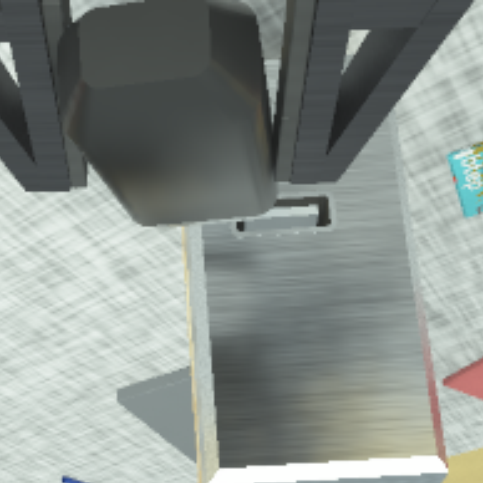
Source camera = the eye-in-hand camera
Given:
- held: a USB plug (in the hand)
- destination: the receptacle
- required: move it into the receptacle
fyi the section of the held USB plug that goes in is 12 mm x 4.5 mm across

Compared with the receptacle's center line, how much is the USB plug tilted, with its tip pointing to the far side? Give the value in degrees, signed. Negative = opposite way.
25

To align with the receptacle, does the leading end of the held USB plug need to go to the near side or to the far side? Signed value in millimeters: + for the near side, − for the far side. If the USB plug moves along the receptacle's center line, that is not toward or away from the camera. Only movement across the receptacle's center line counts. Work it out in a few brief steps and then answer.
Tip at (213, 205), receptacle at (282, 213)
Gap along the axis ≈ 5.3 mm
Pushed straight in, it lands at (212, 232)
Its miss has a component of 22.9 px to the near side
Scale that way ≈ 6.47 px/mm
Offset = 22.9 / 6.47 = 3.5 mm
Answer: -3.5

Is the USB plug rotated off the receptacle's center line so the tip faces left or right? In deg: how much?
6 degrees right

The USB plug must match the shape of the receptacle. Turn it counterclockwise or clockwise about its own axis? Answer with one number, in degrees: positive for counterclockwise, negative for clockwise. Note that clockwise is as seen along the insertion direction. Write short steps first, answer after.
Across its tip, its midline runs from (166, 210) to (261, 200)
Matched to the receptacle, that would run from (166, 212) to (261, 198)
So it's rolled about 3° clockwise
Answer: 3
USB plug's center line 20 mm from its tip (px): (191, 154)
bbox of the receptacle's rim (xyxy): [234, 195, 331, 232]
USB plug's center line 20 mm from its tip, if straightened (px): (217, 78)
